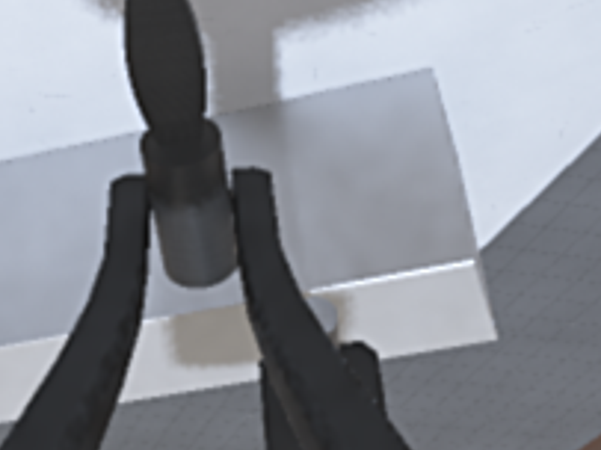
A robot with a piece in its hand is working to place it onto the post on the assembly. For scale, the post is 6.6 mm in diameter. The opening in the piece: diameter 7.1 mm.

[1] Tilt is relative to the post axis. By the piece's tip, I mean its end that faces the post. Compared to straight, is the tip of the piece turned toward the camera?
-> Yes
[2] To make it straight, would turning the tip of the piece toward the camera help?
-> No
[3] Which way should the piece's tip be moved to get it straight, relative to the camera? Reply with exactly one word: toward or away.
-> away
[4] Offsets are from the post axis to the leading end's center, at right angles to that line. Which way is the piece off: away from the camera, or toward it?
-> away
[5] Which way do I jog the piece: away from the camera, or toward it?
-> toward
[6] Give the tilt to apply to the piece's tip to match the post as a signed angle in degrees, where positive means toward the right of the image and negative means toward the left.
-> -2°
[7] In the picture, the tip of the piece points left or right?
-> right
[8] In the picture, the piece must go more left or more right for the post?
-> More right
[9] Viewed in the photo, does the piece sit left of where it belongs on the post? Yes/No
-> Yes
